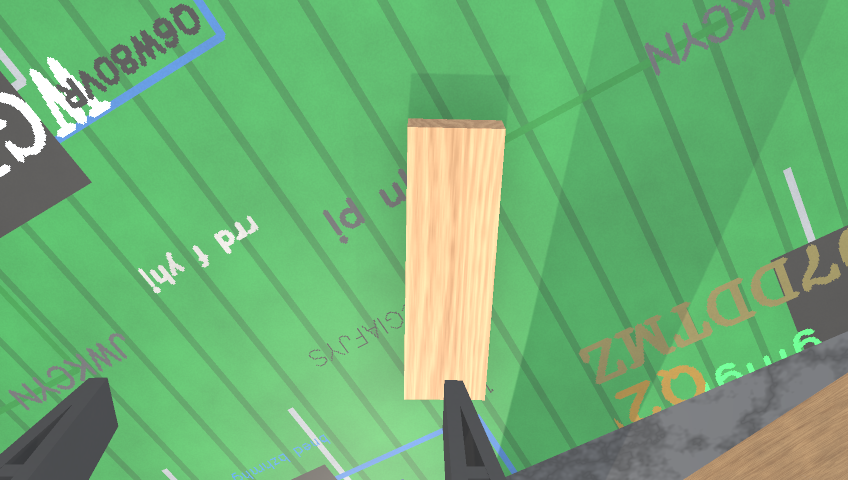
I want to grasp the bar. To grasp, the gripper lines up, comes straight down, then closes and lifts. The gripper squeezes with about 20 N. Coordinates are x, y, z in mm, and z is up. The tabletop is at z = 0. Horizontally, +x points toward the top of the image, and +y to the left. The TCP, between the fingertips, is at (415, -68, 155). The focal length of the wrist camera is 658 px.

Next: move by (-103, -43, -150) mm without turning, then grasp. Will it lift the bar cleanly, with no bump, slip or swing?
Yes.

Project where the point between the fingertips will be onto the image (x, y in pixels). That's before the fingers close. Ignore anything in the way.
(447, 375)

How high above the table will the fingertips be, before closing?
5 mm

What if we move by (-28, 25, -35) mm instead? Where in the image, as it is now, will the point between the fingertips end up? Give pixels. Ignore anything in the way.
(221, 402)

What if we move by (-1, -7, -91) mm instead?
(350, 231)

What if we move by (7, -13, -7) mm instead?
(342, 354)

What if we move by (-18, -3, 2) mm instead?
(300, 475)

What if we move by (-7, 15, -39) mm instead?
(251, 332)

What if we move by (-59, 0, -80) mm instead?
(337, 393)
